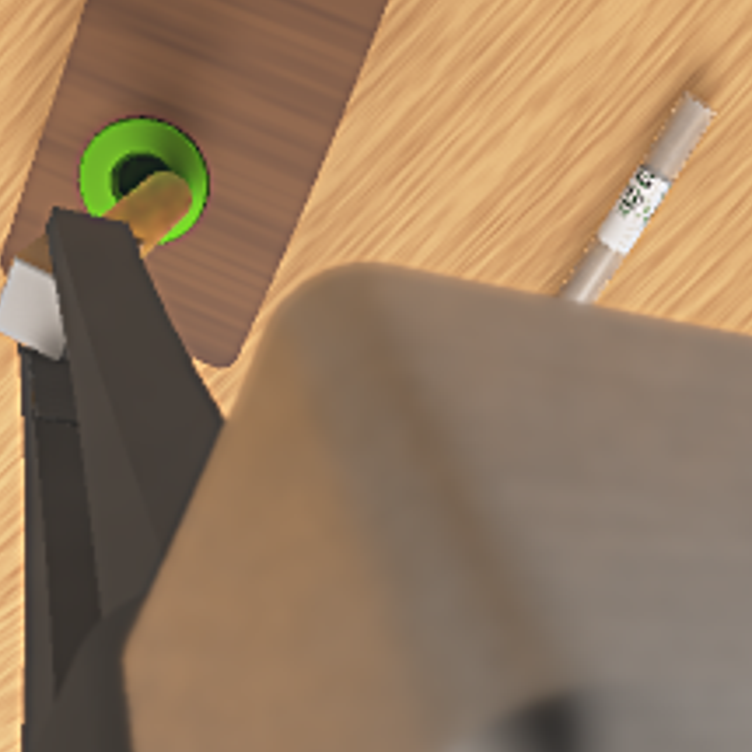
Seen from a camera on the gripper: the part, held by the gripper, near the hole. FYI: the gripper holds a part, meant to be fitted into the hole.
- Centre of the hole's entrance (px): (142, 183)
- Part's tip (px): (166, 197)
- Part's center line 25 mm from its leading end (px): (125, 233)
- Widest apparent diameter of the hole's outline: 55 px
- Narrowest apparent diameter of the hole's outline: 51 px
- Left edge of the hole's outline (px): (115, 180)
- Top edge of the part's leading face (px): (168, 172)
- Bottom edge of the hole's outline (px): (140, 209)
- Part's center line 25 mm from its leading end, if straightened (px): (137, 244)
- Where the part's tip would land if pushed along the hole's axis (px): (169, 192)
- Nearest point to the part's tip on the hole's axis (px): (138, 188)
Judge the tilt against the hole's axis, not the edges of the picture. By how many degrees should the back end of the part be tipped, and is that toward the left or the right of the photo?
5°, toward the right.
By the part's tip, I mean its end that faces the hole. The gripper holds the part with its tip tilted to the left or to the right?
The tip is tilted to the right.
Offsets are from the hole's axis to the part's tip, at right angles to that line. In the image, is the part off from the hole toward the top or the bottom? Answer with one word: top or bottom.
bottom
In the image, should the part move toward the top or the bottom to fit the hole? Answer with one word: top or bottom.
top
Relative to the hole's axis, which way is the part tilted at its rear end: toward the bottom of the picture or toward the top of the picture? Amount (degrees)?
4 degrees up
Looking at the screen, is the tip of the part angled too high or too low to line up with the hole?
Too low
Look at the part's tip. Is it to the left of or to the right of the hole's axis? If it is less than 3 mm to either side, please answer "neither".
Right
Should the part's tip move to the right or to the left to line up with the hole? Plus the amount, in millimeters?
5.7 mm left
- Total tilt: 6 degrees
